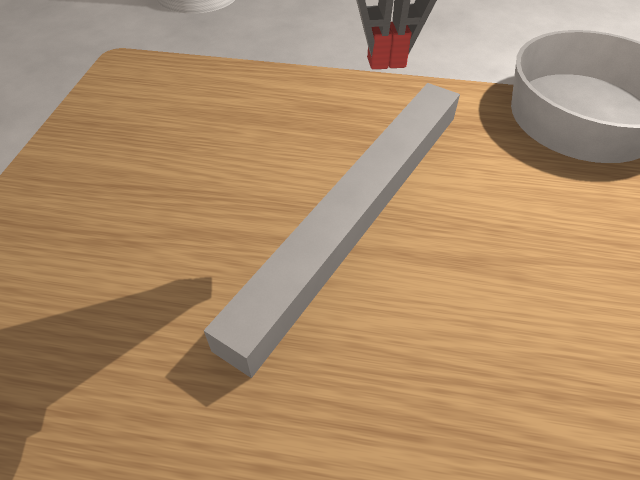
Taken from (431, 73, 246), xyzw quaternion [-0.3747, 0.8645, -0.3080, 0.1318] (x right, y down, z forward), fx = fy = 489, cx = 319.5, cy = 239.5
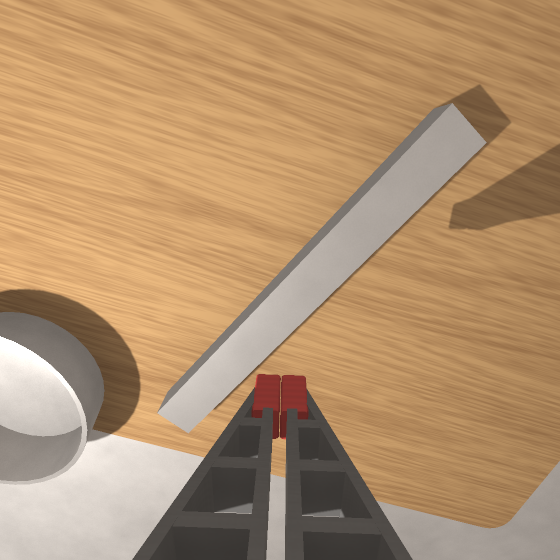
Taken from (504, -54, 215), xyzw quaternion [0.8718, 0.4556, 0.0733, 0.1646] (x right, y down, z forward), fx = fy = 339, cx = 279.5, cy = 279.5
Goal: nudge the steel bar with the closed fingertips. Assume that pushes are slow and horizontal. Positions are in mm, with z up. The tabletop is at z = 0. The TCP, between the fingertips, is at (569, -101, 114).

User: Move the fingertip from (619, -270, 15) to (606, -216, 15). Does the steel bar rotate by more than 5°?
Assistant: No.
